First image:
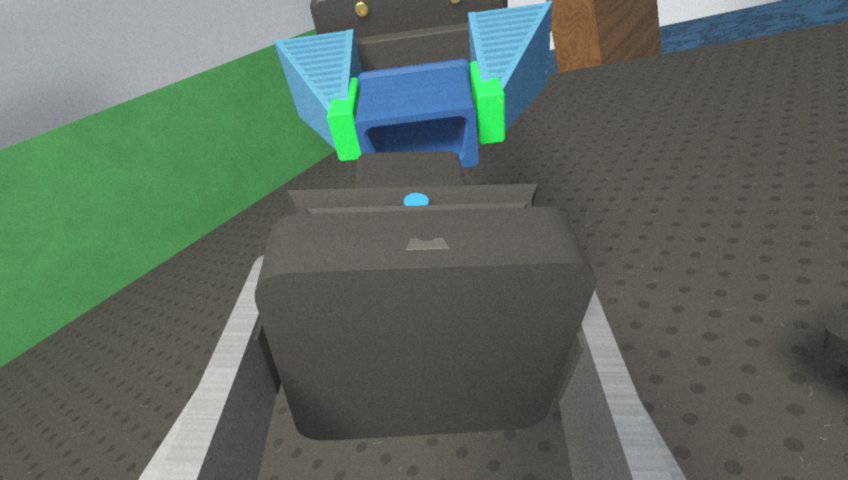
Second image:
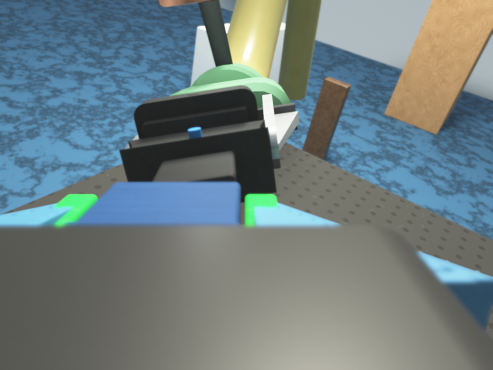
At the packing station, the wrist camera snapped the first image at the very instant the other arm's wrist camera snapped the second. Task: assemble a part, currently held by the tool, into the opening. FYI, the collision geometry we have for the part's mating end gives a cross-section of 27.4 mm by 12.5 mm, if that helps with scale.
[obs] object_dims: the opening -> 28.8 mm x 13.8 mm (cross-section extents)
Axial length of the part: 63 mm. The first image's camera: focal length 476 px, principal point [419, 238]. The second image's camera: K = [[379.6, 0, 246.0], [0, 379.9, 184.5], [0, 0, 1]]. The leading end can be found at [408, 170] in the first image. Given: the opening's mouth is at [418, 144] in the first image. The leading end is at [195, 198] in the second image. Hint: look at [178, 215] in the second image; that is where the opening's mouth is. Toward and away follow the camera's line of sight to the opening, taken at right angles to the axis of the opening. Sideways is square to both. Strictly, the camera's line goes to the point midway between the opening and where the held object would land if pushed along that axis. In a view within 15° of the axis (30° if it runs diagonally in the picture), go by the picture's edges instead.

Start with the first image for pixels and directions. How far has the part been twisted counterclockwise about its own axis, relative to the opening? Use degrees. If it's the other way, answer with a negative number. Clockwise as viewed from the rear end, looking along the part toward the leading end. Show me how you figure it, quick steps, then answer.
Across its leading end, its midline runs from [361, 171] to [454, 169]
Matched to the opening, that would run from [362, 177] to [454, 163]
So it's rolled about 8° clockwise
So: -8
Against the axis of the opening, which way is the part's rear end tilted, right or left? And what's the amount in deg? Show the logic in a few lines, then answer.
Leading end at [408, 170]
50 mm back along its center line: [420, 309]
If it were straight, that would be at [408, 314]
The difference has a component of 12.1 px right
At about 5.0 px/mm, that's 12.1 / 5.0 = 2.4 mm
Its rear end leans asin(2.4 / 50) = 3° that way, so its leading end points left
So: 3 degrees right
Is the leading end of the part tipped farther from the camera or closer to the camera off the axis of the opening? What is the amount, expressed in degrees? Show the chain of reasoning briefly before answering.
Leading end at [408, 170]
50 mm back along its center line: [420, 309]
If it were straight, that would be at [408, 314]
The difference has a component of 4.3 px closer to the camera
At about 3.12 px/mm, that's 4.3 / 3.12 = 1.4 mm
Its rear end leans asin(1.4 / 50) = 2° that way, so its leading end points farther from the camera
So: 2 degrees farther
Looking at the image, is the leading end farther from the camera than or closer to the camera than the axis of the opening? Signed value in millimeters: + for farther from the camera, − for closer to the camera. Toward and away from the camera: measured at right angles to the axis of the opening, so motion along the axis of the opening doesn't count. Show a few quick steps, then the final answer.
The first image: leading end at [408, 170], opening at [418, 144]
The second image: leading end at [195, 198], opening at [178, 215]
Let g be the gap along the axis, d the offset away from the first image's camera, and s the offset to the right in the first image
s ≈ -3.0 mm
In the first image it looks 6.9 mm out along the axis: 0.53 g + 0.85 d + 0.02 s = 6.9
In the second image it looks 6.6 mm out along the axis: 0.44 g - 0.77 d - 0.46 s = 6.6
Solving: g = 12.5 mm, d = 0.4 mm
So: 0.4
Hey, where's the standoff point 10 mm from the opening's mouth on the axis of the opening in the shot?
[419, 164]
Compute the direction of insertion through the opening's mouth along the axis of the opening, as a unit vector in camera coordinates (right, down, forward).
[-0.02, -0.68, 0.73]
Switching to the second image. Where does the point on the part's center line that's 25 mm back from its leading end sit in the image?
[200, 173]
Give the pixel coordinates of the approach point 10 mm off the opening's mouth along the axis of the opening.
[184, 202]
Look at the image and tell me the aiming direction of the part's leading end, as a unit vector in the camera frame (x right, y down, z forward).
[0.05, 0.35, -0.94]
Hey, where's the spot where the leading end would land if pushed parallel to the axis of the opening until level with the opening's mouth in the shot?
[189, 215]
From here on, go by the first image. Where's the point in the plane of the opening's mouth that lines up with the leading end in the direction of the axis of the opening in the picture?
[408, 145]
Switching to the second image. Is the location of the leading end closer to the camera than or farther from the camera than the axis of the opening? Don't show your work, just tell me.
closer
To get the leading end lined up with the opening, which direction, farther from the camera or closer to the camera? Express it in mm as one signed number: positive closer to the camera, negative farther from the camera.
-1.2
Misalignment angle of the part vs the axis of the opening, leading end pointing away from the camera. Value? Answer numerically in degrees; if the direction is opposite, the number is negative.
0
